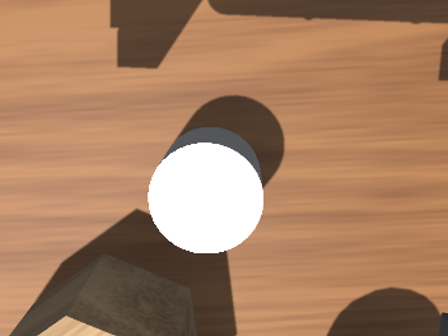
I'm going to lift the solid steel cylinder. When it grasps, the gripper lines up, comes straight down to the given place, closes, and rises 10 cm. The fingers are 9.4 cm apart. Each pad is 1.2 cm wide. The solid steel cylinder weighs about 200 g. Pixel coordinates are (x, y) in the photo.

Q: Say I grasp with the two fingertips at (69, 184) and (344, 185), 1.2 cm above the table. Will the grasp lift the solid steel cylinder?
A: Yes
